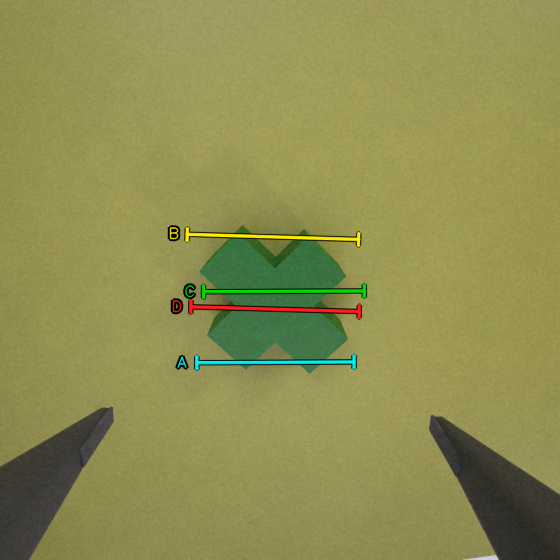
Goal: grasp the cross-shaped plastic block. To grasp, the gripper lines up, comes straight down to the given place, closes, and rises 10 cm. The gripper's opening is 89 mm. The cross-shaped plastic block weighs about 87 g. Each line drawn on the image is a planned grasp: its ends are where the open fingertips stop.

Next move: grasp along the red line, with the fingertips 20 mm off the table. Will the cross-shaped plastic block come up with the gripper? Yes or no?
Yes
